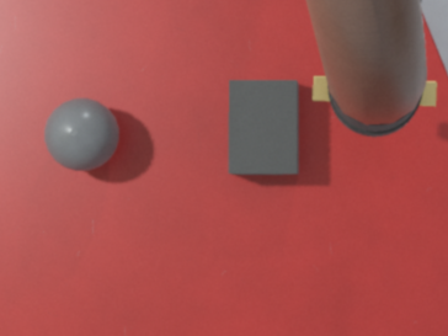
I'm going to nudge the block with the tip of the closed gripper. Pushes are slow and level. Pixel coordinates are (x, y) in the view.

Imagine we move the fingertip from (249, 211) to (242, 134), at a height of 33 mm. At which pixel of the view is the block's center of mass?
(264, 127)

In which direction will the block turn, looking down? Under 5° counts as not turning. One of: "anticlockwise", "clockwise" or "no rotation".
clockwise
